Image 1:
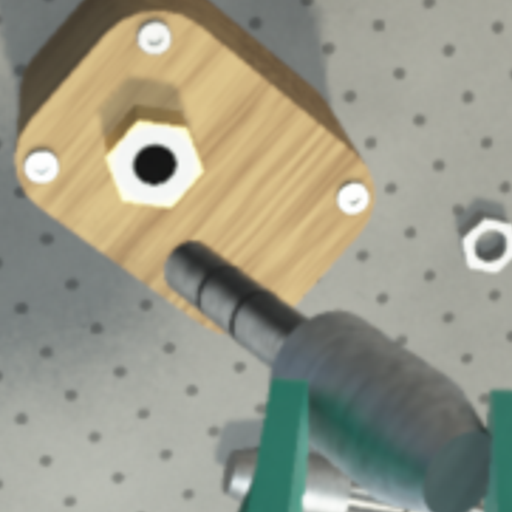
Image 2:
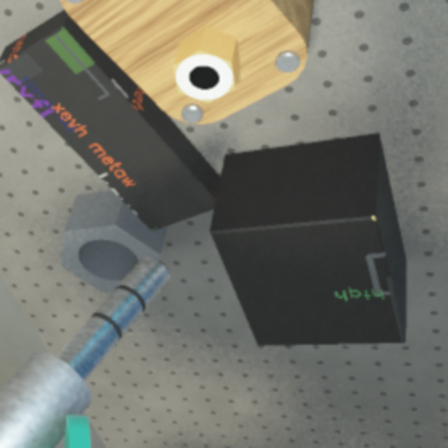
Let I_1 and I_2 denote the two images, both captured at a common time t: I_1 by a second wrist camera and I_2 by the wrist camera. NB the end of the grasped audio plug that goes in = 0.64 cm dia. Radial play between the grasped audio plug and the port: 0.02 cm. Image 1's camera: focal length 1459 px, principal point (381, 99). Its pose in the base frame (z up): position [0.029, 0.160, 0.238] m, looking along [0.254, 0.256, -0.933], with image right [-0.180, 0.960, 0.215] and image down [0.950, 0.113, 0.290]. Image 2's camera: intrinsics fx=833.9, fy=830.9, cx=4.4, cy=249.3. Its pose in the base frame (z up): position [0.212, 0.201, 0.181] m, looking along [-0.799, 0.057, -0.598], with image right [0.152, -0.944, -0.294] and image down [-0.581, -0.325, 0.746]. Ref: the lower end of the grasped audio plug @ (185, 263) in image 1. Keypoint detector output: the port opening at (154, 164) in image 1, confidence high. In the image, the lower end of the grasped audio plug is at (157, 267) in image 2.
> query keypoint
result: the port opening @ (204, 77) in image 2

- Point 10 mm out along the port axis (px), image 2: (196, 107)
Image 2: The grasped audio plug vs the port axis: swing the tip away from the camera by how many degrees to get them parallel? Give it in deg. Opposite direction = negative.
+0.1
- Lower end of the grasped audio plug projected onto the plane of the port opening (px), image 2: (198, 96)
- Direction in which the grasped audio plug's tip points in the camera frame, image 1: [-0.56, -0.25, 0.79]
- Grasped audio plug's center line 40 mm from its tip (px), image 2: (23, 423)
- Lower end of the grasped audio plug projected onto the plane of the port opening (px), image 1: (154, 129)
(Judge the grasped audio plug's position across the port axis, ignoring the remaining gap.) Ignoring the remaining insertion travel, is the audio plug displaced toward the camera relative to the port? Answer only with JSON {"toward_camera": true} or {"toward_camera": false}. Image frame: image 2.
{"toward_camera": false}
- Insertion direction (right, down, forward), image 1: [-0.21, -0.29, 0.93]
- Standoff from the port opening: 49 mm
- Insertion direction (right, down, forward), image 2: [0.29, -0.75, 0.60]
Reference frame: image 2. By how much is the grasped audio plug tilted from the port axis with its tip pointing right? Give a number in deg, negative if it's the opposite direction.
+21.4
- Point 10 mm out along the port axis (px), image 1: (159, 188)
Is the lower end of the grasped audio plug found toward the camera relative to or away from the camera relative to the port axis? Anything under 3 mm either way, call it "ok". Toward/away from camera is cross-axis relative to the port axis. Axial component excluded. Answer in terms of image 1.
Toward
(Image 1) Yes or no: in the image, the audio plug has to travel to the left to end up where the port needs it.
Yes
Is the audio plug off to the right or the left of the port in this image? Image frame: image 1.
The right
